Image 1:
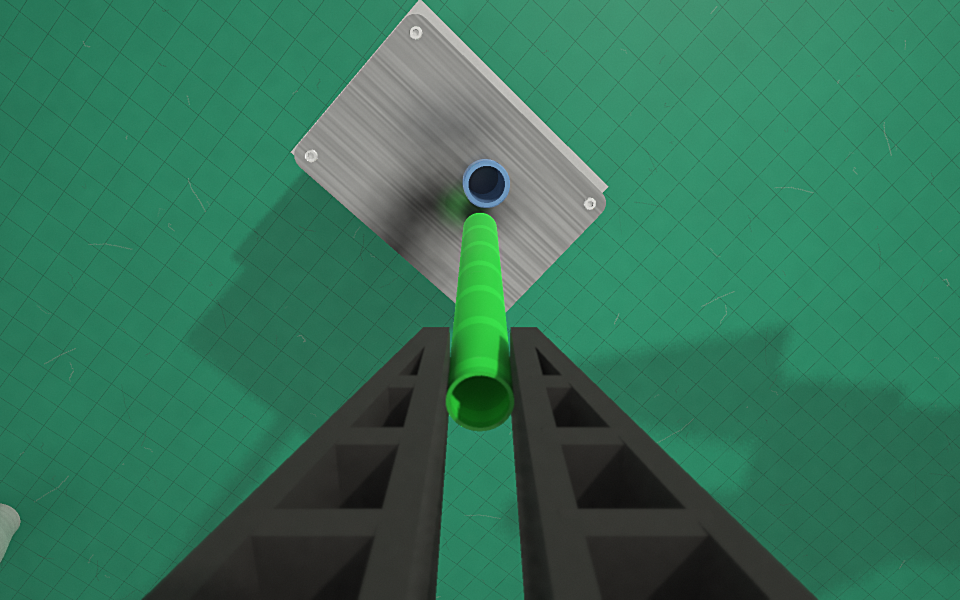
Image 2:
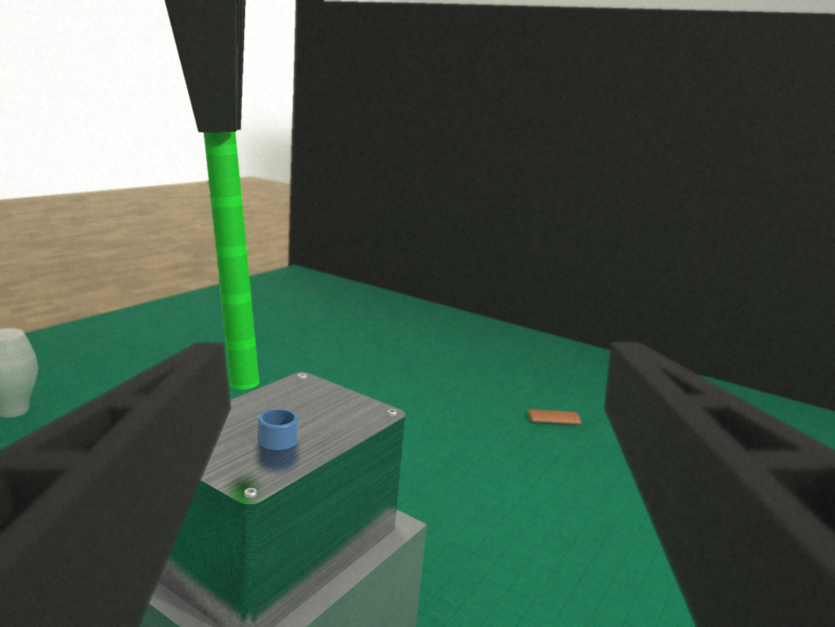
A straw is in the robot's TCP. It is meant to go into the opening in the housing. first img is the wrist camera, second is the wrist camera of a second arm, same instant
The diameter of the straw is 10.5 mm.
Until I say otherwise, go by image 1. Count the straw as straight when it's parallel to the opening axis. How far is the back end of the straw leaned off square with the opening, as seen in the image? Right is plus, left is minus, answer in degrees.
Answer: -3°
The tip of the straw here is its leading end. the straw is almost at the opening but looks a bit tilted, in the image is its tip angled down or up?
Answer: its tip is angled up.
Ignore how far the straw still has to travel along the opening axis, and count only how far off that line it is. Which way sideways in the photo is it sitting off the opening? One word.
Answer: left
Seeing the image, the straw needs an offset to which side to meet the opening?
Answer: The right
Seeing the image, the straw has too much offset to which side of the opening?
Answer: The left
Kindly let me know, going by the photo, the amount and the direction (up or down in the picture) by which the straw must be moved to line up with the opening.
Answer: Up, 12.7 mm
